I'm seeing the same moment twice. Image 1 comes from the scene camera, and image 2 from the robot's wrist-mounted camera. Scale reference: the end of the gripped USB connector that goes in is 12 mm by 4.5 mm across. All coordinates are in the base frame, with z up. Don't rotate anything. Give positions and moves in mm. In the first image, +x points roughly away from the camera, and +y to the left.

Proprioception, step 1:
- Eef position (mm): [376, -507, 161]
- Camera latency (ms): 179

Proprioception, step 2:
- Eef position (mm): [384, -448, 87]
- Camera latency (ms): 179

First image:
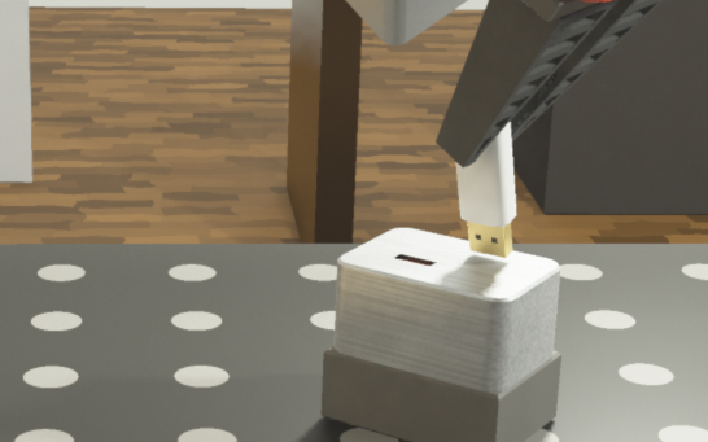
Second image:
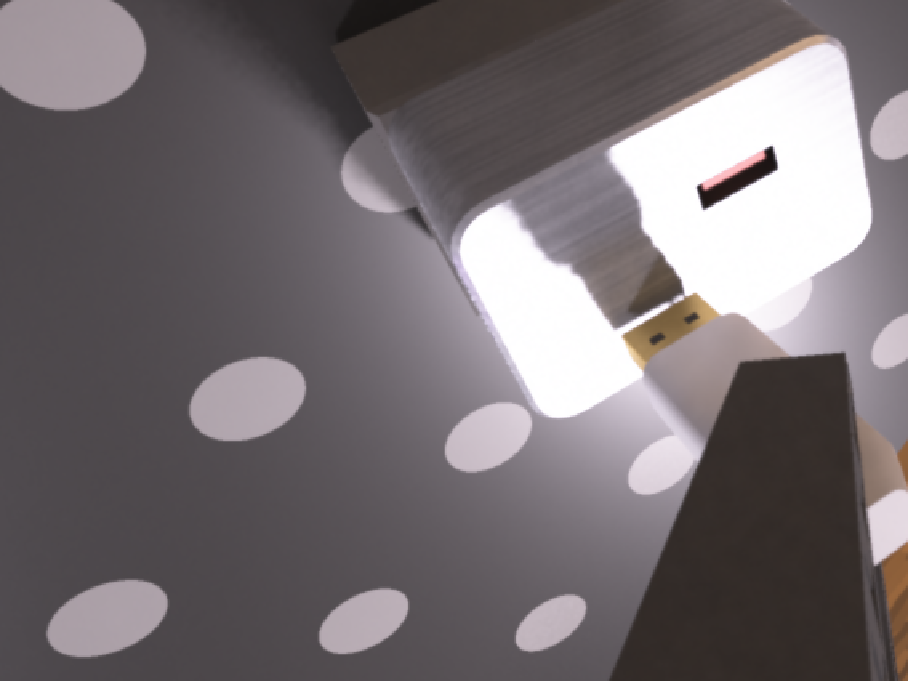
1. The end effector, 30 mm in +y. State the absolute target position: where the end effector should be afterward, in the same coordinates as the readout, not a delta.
[384, -418, 87]
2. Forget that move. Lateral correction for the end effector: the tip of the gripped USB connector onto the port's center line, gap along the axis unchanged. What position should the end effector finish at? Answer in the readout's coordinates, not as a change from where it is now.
[380, -425, 87]
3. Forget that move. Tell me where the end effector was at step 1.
[376, -507, 161]
